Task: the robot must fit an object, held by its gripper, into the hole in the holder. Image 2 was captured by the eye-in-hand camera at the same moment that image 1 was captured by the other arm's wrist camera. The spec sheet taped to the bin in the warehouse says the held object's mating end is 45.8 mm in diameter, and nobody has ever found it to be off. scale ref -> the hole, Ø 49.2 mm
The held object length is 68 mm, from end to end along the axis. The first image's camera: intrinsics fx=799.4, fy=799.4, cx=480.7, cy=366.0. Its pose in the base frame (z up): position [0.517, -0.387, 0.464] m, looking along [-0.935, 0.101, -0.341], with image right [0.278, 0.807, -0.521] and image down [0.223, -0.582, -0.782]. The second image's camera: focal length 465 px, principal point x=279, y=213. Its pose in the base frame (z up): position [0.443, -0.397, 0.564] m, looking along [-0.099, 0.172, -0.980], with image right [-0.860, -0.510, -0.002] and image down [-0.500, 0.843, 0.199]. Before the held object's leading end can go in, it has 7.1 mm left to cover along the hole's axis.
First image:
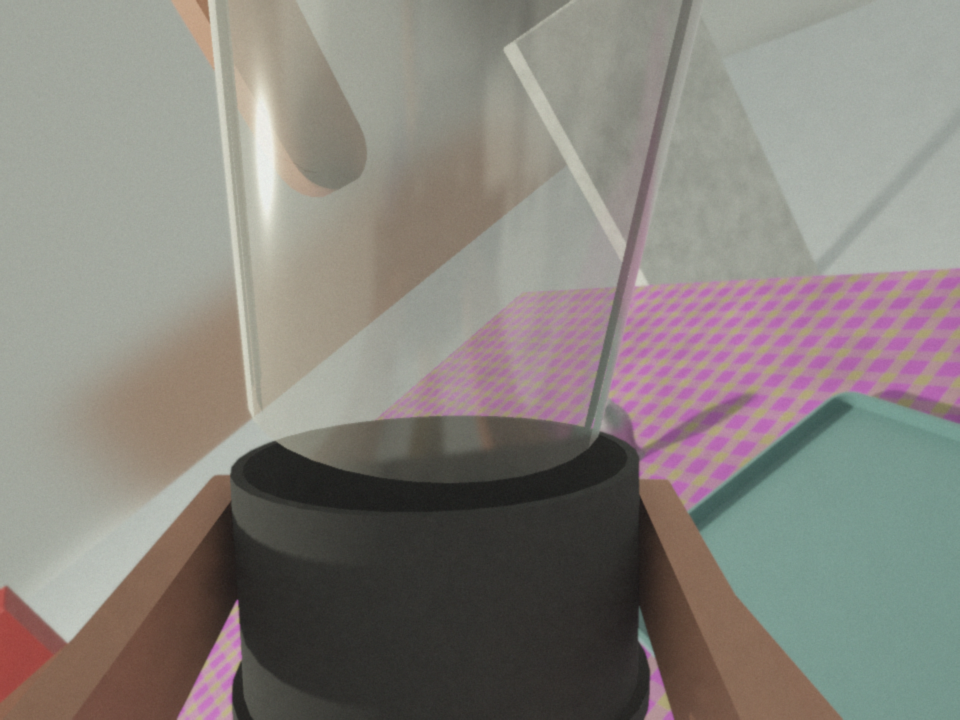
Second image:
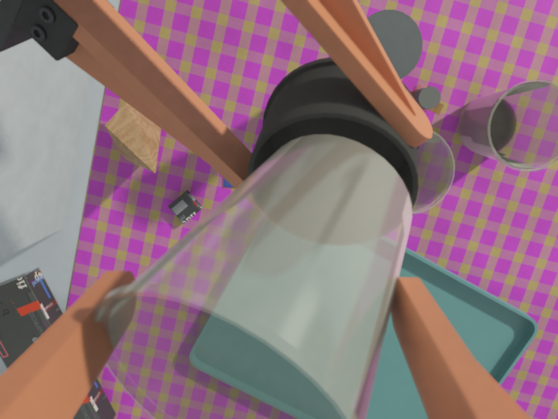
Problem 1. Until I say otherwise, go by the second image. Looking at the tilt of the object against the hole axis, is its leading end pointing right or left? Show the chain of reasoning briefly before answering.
Leading end at x=333, y=204
50 mm back along its center line: x=257, y=332
If it were straight, that would be at x=309, y=355
The difference has a component of 54.3 px left
At about 4.54 px/mm, that's 54.3 / 4.54 = 12.0 mm
Its back end leans asin(12.0 / 50) = 14° that way, so its leading end points right
Final answer: Right
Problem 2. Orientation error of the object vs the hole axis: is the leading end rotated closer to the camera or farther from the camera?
Farther
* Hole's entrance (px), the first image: x=437, y=453
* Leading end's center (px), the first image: x=428, y=398
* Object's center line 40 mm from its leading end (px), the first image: x=451, y=77
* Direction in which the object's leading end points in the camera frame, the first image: [-0.09, 0.93, 0.34]
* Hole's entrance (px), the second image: x=330, y=187
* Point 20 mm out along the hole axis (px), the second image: x=321, y=233
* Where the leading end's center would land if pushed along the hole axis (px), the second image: x=336, y=188
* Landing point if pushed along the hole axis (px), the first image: x=429, y=450
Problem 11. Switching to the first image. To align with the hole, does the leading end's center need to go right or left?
Right
